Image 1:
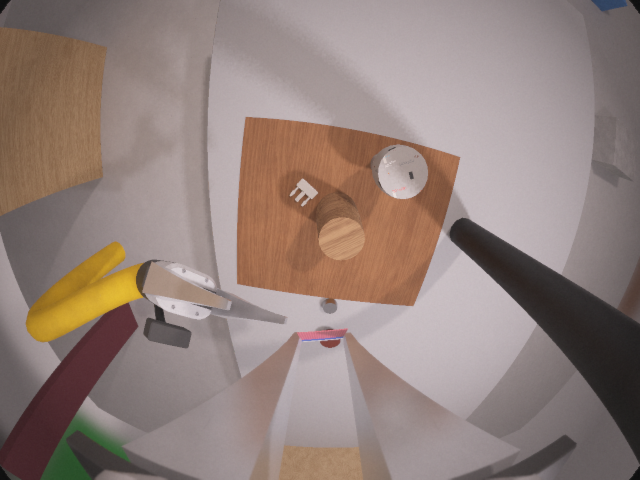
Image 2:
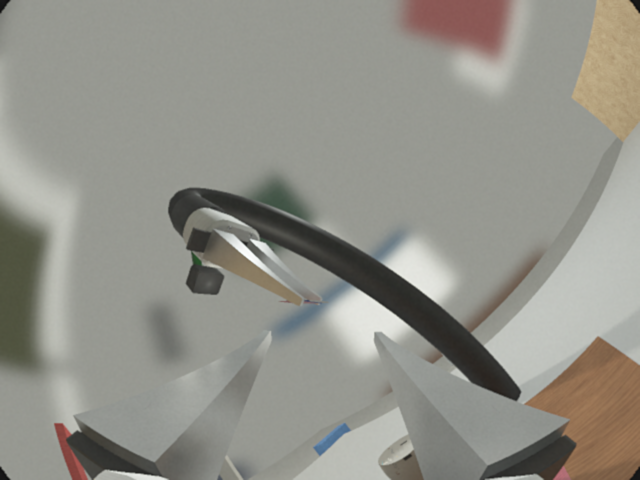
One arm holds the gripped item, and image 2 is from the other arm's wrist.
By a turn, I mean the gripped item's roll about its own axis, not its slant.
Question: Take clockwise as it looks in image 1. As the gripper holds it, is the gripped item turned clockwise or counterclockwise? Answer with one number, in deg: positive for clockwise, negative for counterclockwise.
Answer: -5

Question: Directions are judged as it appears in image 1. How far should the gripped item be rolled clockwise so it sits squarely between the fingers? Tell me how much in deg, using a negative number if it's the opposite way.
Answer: 5

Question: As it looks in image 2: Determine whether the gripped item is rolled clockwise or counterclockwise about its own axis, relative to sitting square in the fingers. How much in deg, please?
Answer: Clockwise, 5°
